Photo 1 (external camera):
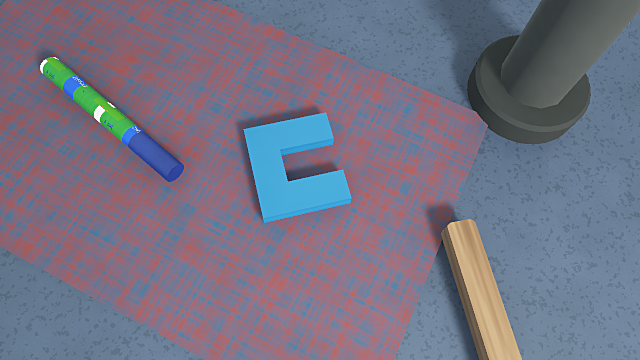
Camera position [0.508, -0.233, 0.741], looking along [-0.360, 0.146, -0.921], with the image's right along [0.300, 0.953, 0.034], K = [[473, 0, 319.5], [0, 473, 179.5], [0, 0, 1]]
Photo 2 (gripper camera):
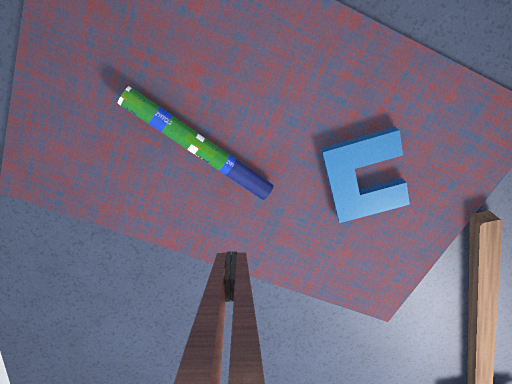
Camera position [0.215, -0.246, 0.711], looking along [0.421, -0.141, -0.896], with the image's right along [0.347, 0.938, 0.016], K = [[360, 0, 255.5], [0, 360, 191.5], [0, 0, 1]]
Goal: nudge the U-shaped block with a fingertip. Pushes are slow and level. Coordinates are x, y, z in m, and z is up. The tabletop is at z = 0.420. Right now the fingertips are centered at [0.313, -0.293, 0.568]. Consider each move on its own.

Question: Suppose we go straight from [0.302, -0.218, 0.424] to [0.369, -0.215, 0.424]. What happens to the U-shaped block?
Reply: It slides, and turns counterclockwise by about 25° (seen from above).

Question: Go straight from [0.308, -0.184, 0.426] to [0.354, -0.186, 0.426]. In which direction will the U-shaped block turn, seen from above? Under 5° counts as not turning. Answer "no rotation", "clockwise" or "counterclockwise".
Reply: clockwise

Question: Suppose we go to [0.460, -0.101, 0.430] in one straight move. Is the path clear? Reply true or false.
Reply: false
